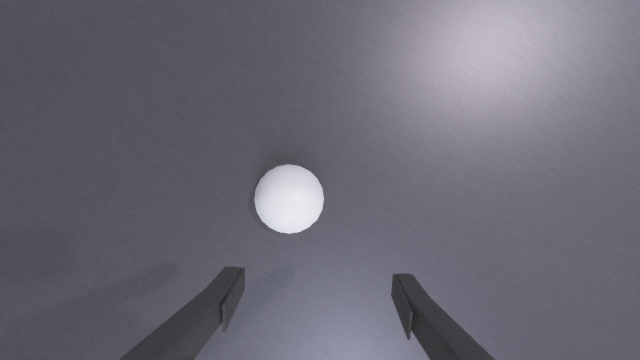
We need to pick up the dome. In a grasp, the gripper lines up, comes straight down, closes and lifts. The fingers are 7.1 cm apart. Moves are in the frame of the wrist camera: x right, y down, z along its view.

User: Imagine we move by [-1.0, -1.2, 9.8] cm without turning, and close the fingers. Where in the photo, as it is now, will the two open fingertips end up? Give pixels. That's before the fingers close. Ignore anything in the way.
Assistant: [259, 225] and [351, 229]

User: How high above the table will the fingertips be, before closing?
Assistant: 0.8 cm

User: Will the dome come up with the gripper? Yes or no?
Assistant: No

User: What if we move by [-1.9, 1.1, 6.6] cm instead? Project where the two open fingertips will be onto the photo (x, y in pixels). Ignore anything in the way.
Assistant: [238, 266] and [343, 270]

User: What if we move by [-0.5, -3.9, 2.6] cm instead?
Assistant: [246, 195] and [373, 200]
